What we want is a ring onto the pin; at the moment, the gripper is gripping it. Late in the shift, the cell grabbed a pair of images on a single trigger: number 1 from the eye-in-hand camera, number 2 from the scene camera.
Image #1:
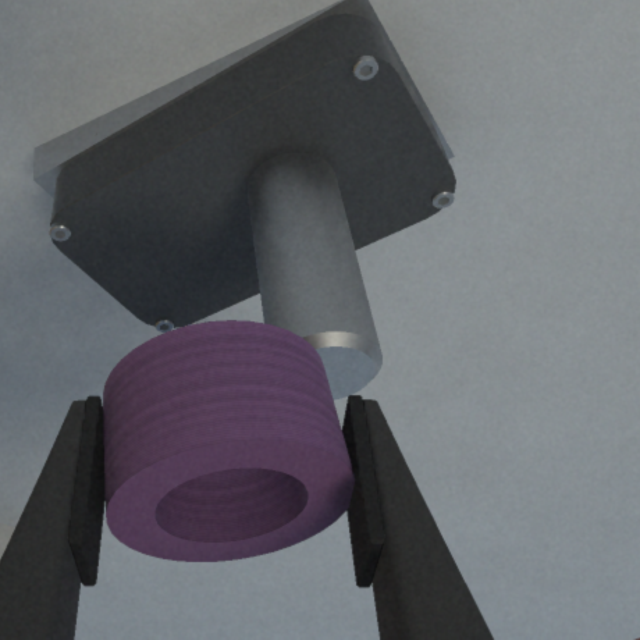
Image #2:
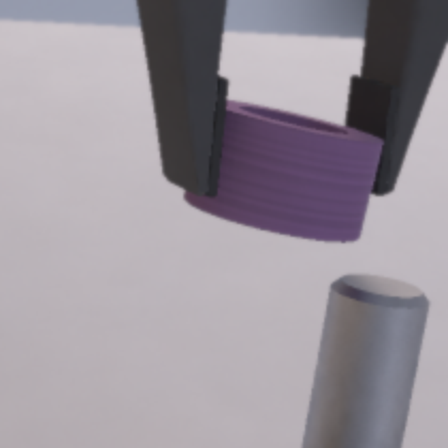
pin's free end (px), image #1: x=328, y=375
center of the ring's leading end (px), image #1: x=214, y=390
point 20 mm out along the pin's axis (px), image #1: x=345, y=468
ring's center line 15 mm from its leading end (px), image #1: x=226, y=468
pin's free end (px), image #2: x=381, y=285
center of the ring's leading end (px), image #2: x=272, y=218
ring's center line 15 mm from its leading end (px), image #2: x=287, y=150
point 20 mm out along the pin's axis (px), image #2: x=398, y=197
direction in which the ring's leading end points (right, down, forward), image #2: [-0.23, 0.95, 0.20]
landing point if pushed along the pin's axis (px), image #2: x=264, y=267
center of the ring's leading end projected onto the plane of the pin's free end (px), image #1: x=211, y=340
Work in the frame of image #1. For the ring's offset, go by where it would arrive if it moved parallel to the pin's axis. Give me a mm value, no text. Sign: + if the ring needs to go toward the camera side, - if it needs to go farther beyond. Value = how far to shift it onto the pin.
-15.5
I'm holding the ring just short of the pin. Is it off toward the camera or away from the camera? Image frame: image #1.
It's off toward the camera.
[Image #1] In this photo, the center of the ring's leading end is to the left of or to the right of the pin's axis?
left
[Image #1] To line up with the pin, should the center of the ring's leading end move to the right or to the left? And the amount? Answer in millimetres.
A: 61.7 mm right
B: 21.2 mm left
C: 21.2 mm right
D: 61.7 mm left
C
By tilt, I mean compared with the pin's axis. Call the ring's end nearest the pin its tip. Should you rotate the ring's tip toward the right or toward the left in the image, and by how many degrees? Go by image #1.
Toward the right, 4°
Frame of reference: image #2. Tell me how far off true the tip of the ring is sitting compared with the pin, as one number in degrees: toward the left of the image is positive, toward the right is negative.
3°
